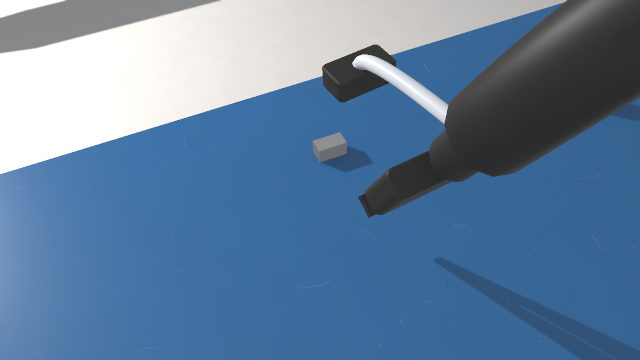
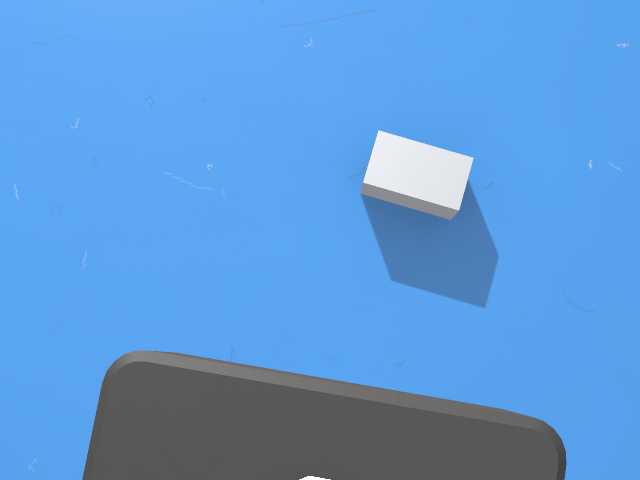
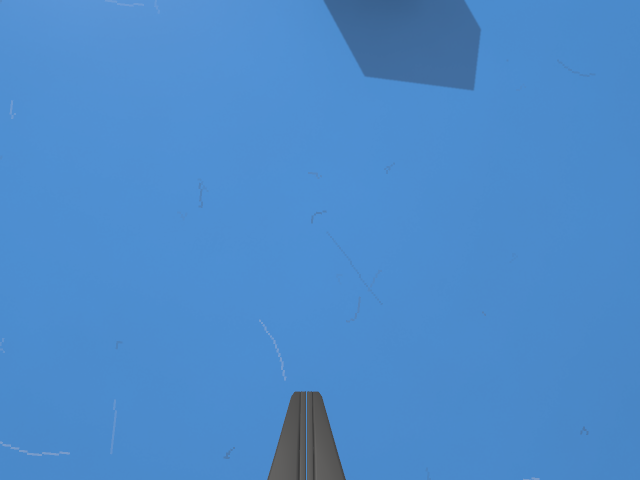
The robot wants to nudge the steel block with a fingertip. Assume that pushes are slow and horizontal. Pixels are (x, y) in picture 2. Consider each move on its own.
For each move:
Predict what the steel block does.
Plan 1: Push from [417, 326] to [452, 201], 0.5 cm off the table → It slides, and turns counterclockwise by about 15° (seen from above).
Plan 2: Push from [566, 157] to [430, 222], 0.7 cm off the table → It slides, and turns clockwise by about 35° (seen from above).
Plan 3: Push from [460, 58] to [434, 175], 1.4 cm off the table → It slides, and turns clockwise by about 20° (seen from above).
